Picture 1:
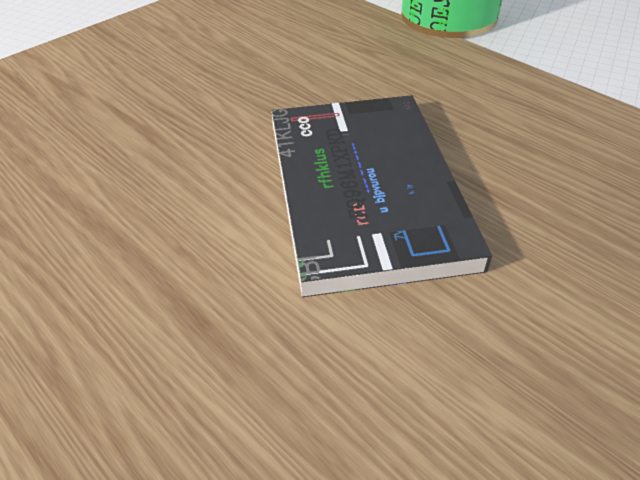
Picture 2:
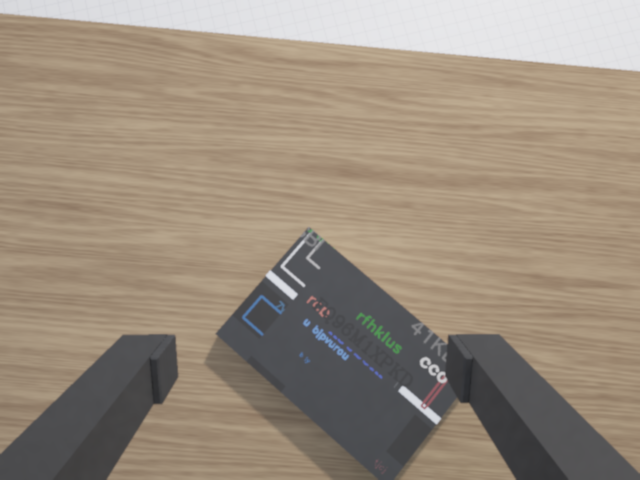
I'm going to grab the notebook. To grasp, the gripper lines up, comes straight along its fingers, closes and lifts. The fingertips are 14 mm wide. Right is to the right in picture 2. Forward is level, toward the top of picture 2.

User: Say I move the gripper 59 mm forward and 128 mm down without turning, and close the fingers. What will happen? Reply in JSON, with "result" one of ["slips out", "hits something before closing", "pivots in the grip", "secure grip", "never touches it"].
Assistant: {"result": "slips out"}

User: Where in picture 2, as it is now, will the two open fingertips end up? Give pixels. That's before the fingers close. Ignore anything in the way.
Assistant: (247, 230) and (377, 230)

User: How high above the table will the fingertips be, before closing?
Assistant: 9 mm

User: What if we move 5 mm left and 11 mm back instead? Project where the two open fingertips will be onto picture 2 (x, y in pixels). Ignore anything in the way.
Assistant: (159, 393) and (431, 393)

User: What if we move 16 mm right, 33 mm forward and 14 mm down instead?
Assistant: (240, 251) and (474, 252)

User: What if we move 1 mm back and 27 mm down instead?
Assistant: (201, 348) and (422, 347)

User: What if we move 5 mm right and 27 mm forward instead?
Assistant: (199, 266) and (459, 266)

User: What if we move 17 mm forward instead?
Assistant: (180, 298) and (443, 299)

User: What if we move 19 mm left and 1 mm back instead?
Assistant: (113, 359) and (383, 358)

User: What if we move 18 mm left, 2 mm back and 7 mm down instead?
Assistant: (126, 359) and (382, 359)
